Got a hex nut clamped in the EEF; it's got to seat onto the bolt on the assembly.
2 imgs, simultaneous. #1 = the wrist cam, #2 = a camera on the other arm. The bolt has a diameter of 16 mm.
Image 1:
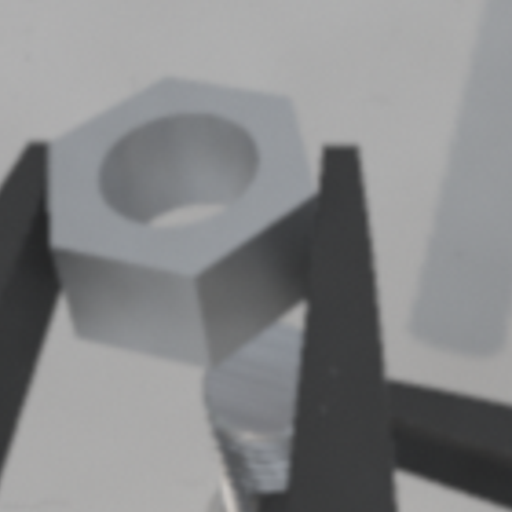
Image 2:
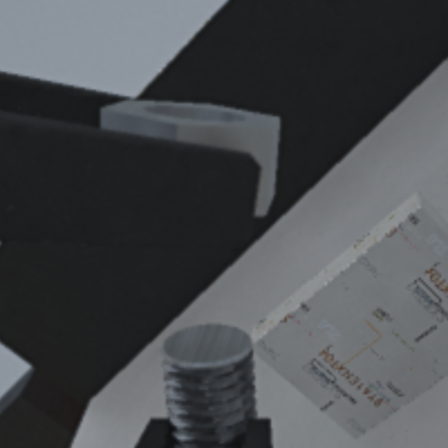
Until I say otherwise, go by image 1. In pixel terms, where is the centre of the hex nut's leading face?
[196, 259]
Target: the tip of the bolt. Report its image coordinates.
[266, 377]
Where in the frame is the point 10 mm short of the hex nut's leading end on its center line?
[183, 192]
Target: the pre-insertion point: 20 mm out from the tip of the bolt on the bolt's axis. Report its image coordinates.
[255, 281]
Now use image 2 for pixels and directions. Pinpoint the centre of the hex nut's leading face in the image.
[192, 197]
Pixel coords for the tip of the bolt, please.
[206, 342]
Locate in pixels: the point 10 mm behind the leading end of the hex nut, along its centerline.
[195, 136]
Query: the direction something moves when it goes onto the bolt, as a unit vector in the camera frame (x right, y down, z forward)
[0.00, 0.91, 0.41]
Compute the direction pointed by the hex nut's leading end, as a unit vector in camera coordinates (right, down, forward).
[-0.11, 0.94, 0.33]
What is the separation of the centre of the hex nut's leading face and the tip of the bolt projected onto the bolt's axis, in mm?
23.8 mm
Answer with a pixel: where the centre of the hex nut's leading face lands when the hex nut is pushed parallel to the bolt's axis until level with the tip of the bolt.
[203, 327]
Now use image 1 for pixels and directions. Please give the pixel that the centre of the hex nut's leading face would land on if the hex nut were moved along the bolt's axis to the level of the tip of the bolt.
[215, 376]
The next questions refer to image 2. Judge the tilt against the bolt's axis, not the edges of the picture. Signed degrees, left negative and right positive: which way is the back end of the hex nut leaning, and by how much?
+7°
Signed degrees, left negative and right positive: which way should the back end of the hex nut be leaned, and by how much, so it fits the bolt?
-7°
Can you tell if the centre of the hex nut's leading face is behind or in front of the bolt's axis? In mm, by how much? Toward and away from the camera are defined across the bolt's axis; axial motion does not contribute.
behind, 6.1 mm
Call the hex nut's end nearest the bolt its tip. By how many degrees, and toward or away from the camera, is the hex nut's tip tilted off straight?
3 degrees, toward the camera.
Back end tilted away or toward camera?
away
